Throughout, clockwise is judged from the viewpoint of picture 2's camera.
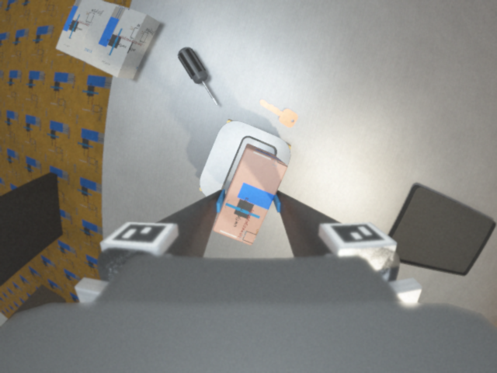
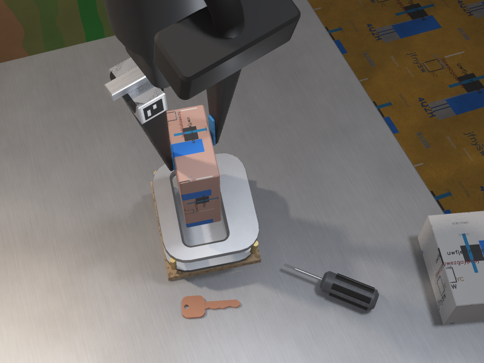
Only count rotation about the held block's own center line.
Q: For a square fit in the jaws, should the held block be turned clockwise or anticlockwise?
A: anticlockwise
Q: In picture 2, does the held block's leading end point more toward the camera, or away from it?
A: away
